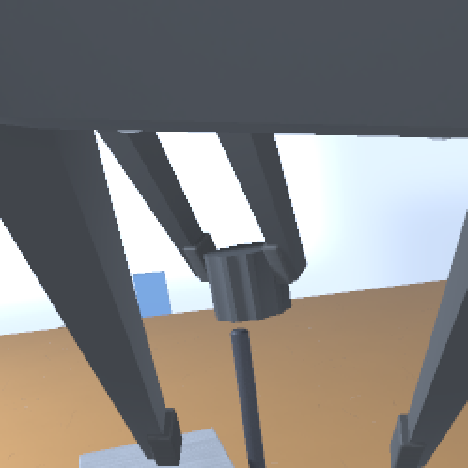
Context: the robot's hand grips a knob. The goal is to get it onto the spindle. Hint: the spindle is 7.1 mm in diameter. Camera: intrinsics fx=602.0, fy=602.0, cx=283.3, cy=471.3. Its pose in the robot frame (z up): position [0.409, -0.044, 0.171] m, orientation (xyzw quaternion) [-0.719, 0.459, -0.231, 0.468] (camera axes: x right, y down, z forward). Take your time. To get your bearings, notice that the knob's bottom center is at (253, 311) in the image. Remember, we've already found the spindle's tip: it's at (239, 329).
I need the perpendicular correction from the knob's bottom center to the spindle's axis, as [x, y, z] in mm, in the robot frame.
[0.9, 7.9, 0.0]
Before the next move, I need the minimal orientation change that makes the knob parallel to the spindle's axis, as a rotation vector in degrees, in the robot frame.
[2, 2, 0]
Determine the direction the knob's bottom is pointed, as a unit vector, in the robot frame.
[0.03, -0.03, -1.00]
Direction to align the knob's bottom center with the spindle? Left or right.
Left
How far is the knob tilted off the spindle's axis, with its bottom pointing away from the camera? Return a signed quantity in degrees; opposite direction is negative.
0.6
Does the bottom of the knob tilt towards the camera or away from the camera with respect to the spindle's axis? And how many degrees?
0.6° away
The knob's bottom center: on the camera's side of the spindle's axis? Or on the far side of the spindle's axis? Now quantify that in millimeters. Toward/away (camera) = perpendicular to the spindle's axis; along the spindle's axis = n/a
Can't tell exactly from this view: somewhere between 9.0 mm to the camera's side and 4.0 mm to the far side. A closer look or another angle would help.
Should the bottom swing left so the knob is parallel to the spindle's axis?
Yes
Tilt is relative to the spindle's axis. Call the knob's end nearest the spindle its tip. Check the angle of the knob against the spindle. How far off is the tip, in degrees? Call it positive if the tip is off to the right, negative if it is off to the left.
+2.6°
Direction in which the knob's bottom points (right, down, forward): [0.14, 0.87, 0.47]
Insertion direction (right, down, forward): [0.10, 0.89, 0.46]
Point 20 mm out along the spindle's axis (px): (231, 274)
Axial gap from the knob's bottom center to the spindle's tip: 7.1 mm
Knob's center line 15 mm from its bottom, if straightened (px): (248, 268)
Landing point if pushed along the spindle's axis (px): (255, 330)
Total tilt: 2.7°
